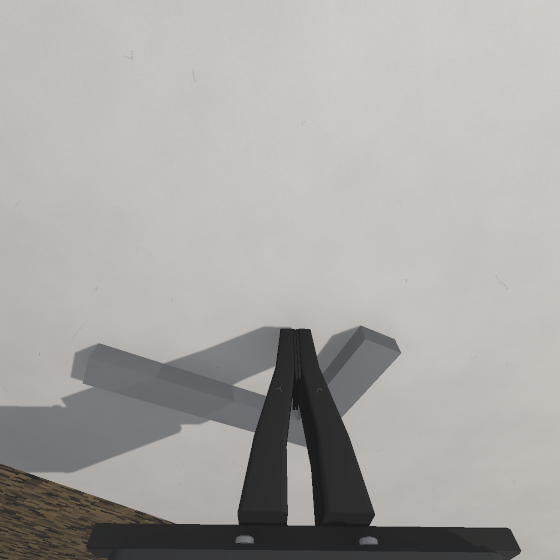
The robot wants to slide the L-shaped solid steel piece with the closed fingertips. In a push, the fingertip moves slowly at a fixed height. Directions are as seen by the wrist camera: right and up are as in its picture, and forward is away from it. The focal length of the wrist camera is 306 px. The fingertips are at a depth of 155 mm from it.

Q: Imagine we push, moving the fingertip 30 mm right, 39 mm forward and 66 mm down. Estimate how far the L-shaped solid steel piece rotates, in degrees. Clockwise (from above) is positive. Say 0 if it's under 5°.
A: 35

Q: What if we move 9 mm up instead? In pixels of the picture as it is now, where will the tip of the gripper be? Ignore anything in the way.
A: (294, 326)

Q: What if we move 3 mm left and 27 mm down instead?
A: (288, 398)
